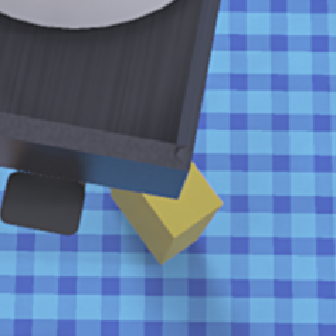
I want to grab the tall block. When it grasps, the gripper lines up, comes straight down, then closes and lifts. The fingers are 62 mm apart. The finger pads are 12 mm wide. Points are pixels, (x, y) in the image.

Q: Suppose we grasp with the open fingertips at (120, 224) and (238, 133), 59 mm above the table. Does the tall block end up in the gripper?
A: Yes.
